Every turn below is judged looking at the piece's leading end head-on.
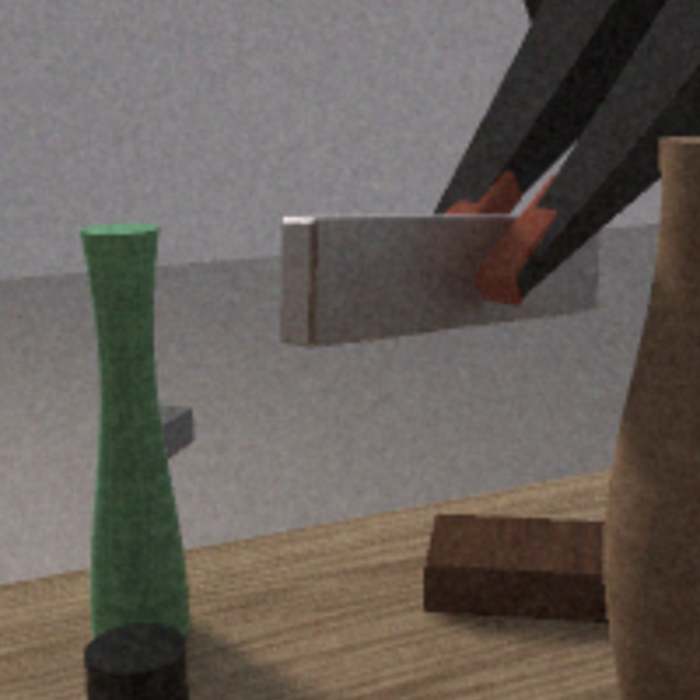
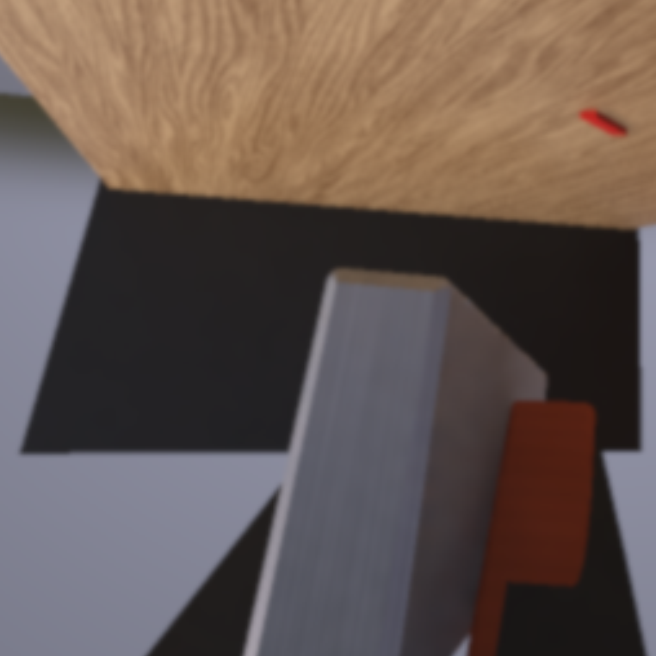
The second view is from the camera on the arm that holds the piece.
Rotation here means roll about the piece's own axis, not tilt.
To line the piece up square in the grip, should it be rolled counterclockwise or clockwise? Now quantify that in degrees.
Clockwise, 2 degrees
